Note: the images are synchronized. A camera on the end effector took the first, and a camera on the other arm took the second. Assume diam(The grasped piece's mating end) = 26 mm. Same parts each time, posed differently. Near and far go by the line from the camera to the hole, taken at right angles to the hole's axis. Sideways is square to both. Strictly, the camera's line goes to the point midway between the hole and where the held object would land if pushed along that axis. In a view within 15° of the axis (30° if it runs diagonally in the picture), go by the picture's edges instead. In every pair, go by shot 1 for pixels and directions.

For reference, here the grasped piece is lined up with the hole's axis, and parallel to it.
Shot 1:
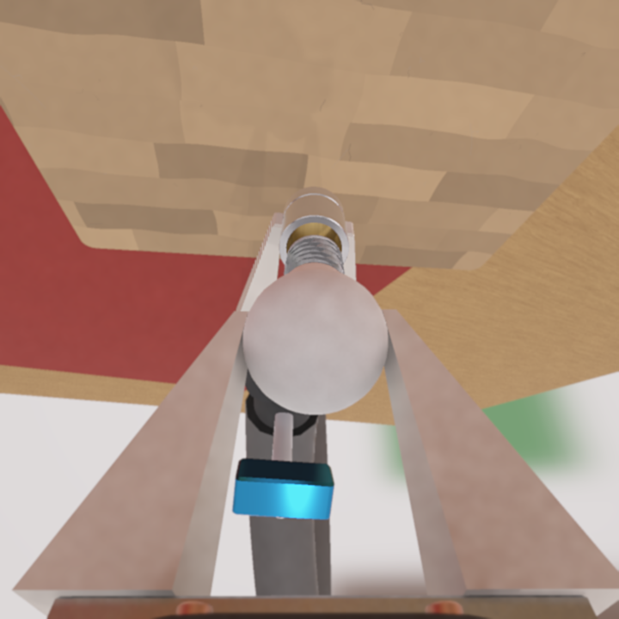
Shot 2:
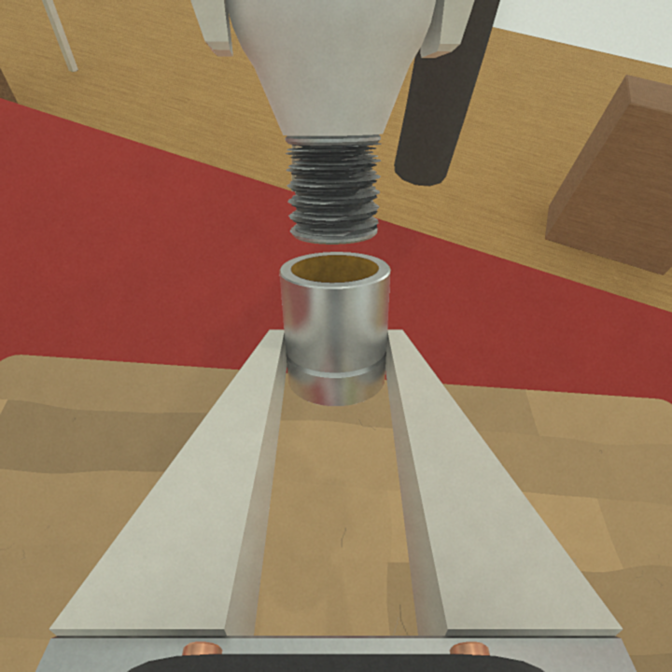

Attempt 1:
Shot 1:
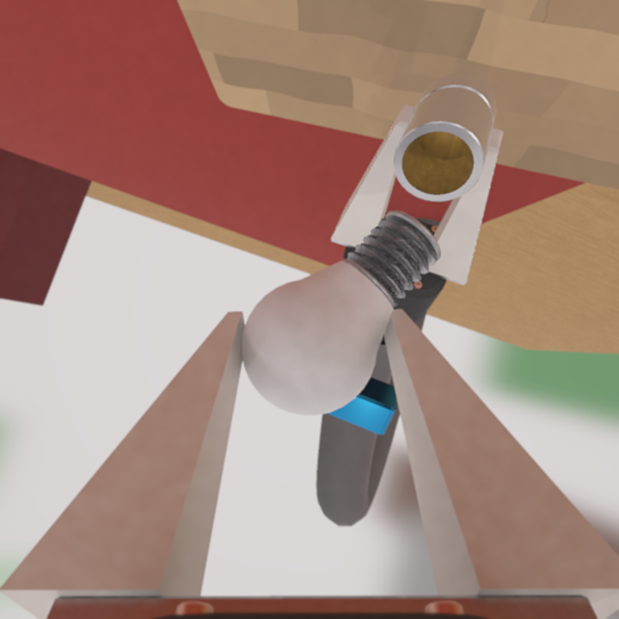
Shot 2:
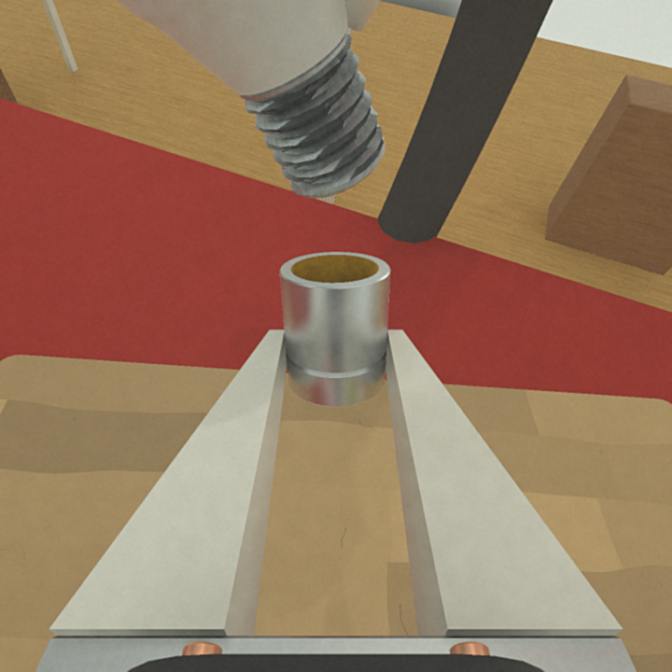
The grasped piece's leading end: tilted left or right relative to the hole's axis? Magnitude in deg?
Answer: Right, 23°
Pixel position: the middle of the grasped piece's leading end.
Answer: [414, 234]

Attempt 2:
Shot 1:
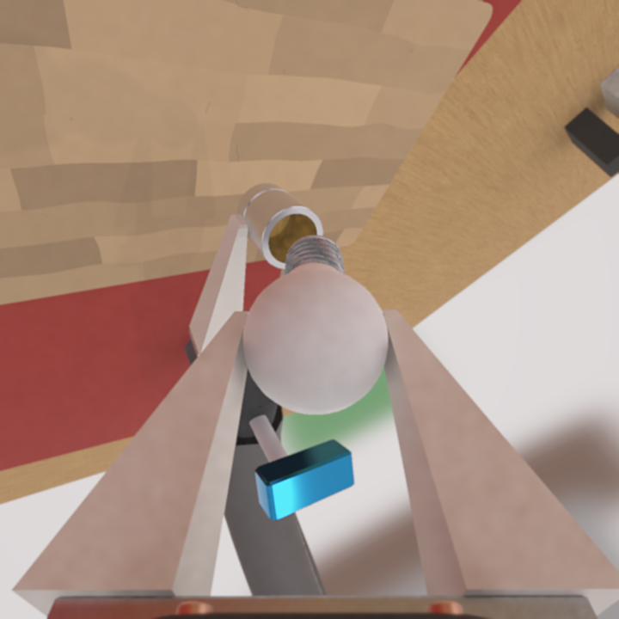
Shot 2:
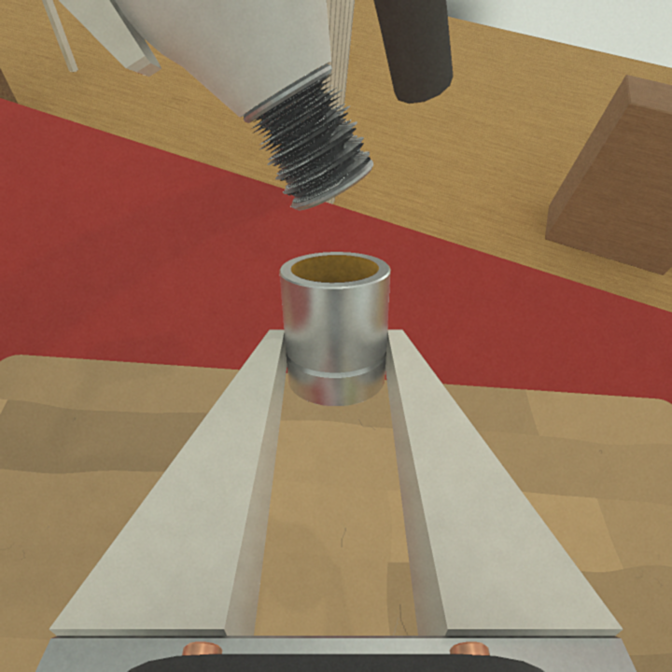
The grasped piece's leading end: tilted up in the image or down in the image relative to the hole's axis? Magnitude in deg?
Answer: Up, 20°
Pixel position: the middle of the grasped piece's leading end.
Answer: [314, 259]
